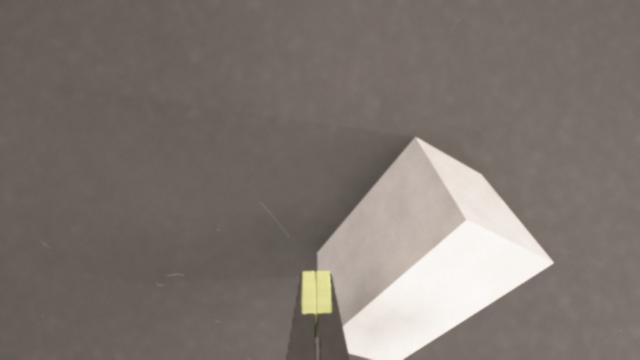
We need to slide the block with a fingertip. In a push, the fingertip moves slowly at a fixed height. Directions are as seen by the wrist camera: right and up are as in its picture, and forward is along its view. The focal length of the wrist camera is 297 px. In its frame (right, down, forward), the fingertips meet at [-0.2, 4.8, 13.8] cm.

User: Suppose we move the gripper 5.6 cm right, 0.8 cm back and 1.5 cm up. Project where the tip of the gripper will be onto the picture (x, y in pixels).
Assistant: [444, 257]

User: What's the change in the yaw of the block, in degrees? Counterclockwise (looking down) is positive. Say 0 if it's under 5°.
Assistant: -21
